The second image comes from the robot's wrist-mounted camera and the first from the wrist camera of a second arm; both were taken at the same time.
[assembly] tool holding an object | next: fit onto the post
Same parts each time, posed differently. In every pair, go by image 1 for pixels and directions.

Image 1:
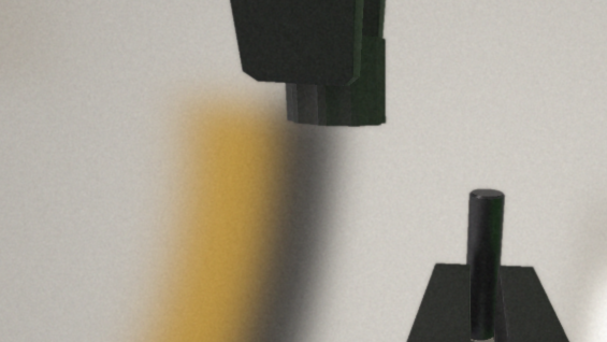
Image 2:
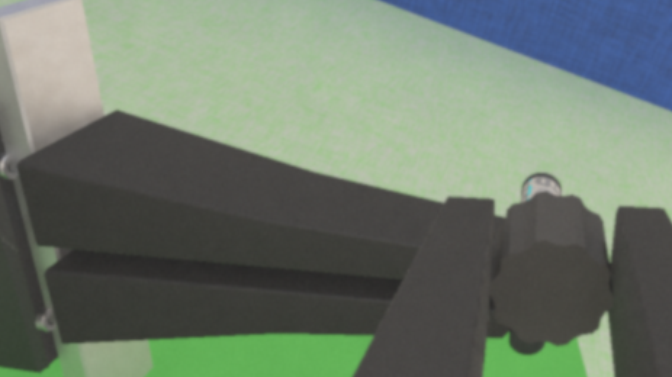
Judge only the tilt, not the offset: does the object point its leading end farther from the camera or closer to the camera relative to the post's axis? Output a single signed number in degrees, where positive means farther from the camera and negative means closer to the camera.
-2
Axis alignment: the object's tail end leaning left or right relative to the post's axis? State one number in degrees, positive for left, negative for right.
0
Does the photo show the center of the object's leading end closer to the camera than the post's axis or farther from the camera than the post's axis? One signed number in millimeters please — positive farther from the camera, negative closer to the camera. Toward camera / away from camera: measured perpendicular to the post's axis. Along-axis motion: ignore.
5
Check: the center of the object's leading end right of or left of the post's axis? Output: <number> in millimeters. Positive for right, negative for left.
-26

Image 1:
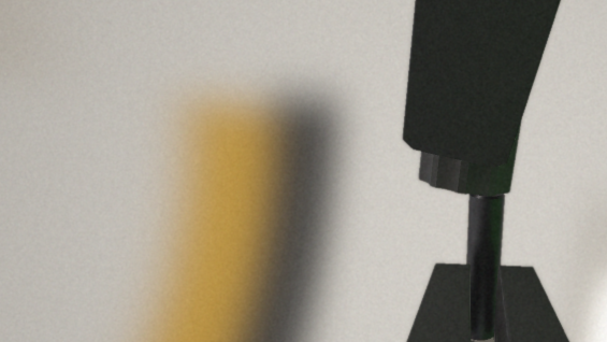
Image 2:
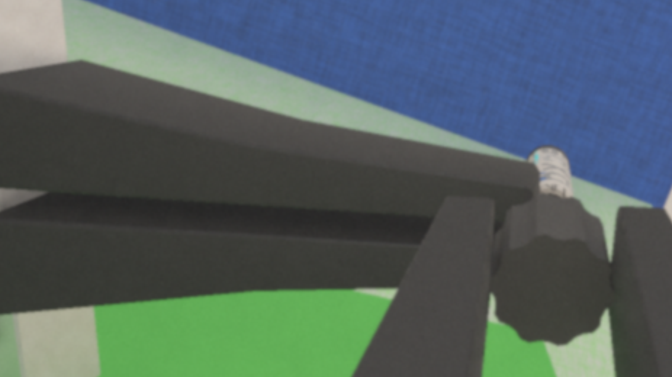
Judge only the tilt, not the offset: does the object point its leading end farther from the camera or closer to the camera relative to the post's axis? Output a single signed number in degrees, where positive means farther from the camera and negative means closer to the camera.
0
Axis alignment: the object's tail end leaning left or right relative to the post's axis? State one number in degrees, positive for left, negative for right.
-5
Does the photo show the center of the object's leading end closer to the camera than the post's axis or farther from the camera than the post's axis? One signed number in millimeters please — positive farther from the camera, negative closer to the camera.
-1
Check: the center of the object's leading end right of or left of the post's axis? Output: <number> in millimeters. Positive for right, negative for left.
-4

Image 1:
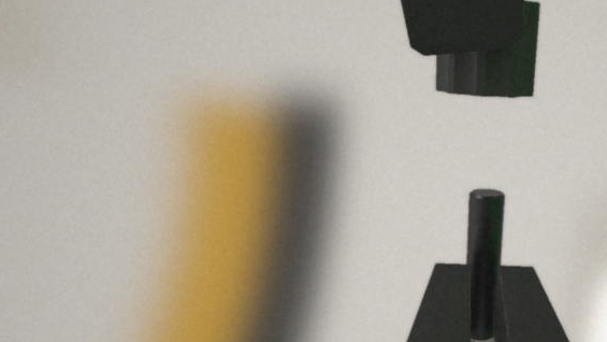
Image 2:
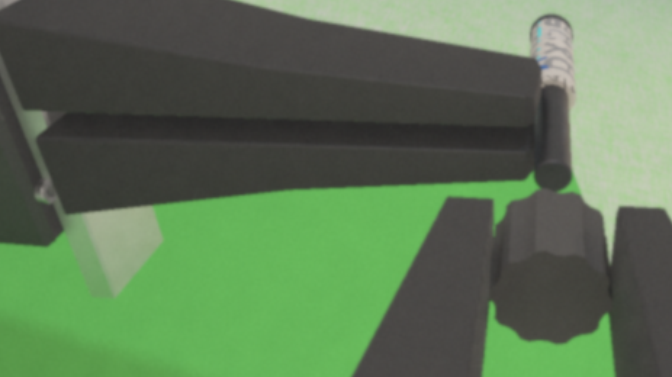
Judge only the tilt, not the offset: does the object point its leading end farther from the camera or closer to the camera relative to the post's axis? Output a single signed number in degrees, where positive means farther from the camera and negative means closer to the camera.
0
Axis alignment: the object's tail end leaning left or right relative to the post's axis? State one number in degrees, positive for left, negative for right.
0
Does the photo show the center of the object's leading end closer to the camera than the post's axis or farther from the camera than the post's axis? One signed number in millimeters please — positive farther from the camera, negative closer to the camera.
-1
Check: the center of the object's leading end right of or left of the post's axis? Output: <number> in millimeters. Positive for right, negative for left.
-1
